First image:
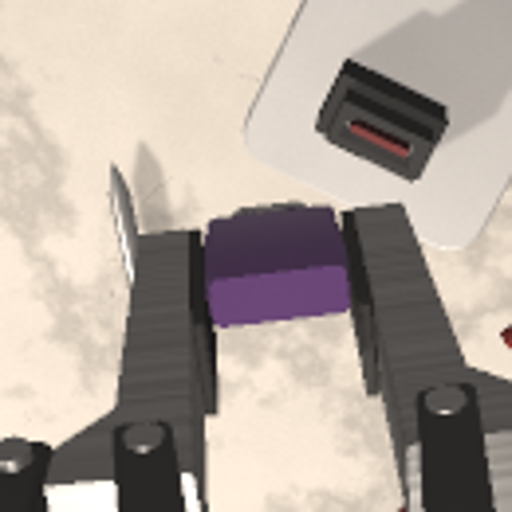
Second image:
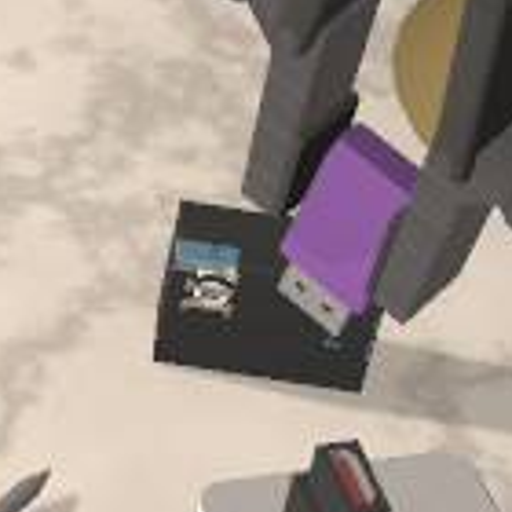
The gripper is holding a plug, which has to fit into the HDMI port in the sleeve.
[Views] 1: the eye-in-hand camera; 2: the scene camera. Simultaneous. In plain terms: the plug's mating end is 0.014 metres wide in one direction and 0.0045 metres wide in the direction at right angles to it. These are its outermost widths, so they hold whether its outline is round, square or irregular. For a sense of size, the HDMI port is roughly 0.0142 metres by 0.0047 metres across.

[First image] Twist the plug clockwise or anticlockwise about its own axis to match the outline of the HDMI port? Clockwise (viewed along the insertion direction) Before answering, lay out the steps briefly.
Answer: Across its leading end, its midline runs from (226, 223) to (314, 212)
Matched to the HDMI port, that would run from (230, 199) to (309, 235)
So it's rolled about 32° anticlockwise
Answer: clockwise
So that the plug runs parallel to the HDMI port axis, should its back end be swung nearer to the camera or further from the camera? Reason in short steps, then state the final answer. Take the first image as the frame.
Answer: If it were straight, the plug would be seen about 20° from end-on
It's seen about 15° from end-on
Its back end leans 20 - 15 = 5° nearer to the camera, so its leading end points further from the camera
Answer: further
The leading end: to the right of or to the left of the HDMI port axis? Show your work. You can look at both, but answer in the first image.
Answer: Leading end at (270, 217), HDMI port at (379, 142)
Gap along the axis ≈ 33.7 mm
Pushed straight in, it lands at (289, 157)
Its miss has a component of 84.2 px to the left
Scale that way ≈ 5.57 px/mm
Offset = 84.2 / 5.57 = 15.1 mm
Answer: left
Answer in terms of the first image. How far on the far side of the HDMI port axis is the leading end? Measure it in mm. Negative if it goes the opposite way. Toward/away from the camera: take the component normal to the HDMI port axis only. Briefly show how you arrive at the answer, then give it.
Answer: The first image: leading end at (270, 217), HDMI port at (379, 142)
The second image: leading end at (313, 307), HDMI port at (353, 476)
Let g be the gap along the axis, d the offset away from the first image's camera, and s the offset to the right in the first image
s ≈ -15.1 mm
In the first image it looks 13.9 mm out along the axis: 0.28 g + 0.96 d + 0.1 s = 13.9
In the second image it looks 27.6 mm out along the axis: 0.69 g - 0.52 d - 0.5 s = 27.6
Solving: g = 33.7 mm, d = 6.2 mm
Answer: 6.2
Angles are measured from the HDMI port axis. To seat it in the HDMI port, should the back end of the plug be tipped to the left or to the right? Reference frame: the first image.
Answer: left
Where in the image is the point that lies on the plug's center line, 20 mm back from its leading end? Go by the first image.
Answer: (274, 254)
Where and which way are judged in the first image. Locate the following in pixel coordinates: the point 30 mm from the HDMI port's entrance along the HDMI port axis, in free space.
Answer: (373, 194)
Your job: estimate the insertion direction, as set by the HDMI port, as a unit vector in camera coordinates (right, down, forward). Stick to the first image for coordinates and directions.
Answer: [0.16, -0.28, 0.94]
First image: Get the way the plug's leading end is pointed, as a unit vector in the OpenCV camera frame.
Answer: [0.03, -0.22, 0.98]
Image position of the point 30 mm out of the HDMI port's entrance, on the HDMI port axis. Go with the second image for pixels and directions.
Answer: (385, 366)
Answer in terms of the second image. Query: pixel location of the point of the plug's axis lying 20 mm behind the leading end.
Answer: (350, 235)
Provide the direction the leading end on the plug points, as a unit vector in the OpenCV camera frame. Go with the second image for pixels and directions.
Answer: [-0.18, 0.63, 0.76]
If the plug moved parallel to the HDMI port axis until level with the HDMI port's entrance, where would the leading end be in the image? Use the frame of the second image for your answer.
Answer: (280, 432)
